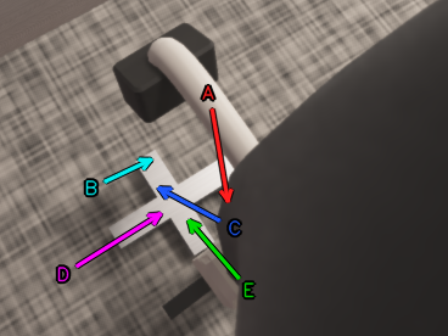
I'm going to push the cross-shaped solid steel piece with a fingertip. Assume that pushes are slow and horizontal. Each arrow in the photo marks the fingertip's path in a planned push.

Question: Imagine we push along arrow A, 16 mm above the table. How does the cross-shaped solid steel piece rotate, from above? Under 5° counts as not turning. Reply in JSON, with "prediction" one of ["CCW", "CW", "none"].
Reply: {"prediction": "CW"}
